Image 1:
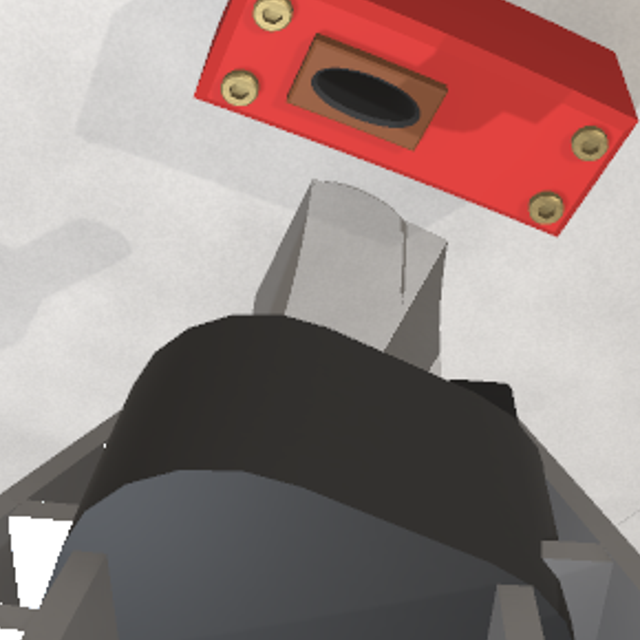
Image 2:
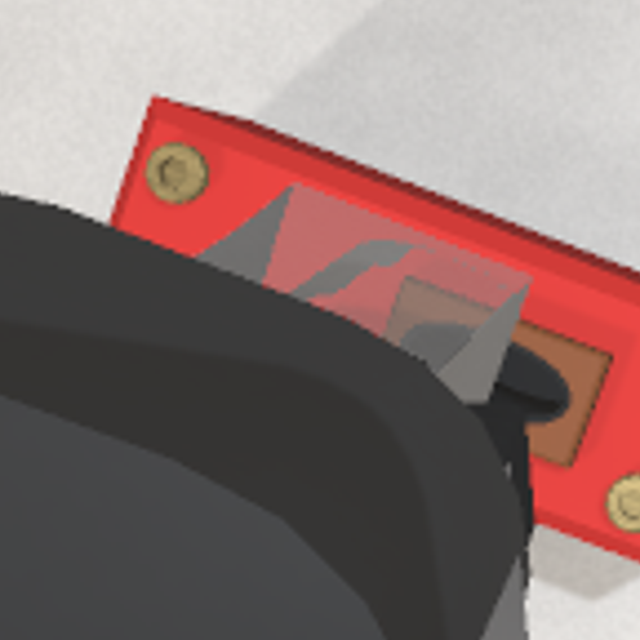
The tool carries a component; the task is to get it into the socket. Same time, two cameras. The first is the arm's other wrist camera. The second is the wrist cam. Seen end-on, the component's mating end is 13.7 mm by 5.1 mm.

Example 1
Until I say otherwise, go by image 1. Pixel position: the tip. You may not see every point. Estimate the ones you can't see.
(358, 207)
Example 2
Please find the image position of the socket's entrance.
(366, 98)
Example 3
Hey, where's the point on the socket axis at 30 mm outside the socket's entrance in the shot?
(358, 227)
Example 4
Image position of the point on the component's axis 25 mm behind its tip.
(345, 296)
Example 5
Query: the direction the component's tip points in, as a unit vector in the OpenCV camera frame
[0.02, -0.56, 0.83]
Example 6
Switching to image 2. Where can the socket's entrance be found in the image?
(485, 373)
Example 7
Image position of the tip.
(438, 283)
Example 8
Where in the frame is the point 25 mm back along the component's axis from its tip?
(348, 367)
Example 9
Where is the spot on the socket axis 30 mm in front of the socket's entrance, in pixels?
(379, 396)
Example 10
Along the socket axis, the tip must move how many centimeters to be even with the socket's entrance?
1.50 cm
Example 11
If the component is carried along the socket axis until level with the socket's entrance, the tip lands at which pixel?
(485, 283)
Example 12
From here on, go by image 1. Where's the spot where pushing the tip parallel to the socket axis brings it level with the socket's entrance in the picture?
(362, 146)
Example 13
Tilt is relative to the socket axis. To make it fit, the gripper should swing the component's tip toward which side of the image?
Left
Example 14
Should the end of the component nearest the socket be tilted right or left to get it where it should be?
left
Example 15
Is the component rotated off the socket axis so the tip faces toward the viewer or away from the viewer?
Away
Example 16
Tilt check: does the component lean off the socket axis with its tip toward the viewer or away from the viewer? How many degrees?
Away, 12°
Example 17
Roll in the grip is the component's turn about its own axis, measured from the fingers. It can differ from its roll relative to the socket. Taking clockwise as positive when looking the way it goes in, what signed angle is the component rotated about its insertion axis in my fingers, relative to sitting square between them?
23°
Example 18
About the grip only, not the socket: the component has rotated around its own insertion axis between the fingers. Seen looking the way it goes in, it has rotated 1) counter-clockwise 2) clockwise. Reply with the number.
2
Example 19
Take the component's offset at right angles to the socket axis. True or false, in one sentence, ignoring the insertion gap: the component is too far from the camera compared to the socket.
True, it is too far from the camera.
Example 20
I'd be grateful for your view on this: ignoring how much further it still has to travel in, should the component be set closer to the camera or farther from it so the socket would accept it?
closer
